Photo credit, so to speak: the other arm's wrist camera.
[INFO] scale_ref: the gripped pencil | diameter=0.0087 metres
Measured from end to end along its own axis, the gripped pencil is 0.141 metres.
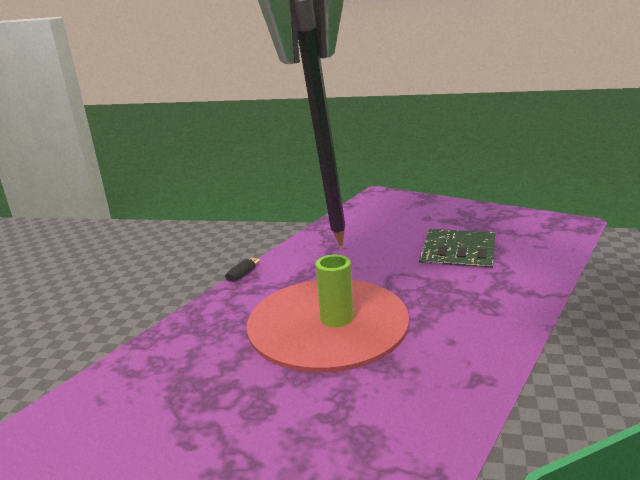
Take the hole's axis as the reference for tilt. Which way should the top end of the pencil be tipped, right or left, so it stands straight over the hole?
It should be tipped right.
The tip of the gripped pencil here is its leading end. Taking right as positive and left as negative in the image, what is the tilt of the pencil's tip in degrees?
4°
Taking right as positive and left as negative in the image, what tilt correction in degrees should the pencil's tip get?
-4°
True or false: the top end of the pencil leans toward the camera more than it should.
True
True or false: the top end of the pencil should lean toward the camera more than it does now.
False
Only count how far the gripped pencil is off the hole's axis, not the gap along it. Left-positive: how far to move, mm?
5 mm
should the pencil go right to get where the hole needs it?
no
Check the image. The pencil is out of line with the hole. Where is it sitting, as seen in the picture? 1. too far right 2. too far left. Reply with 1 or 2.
1
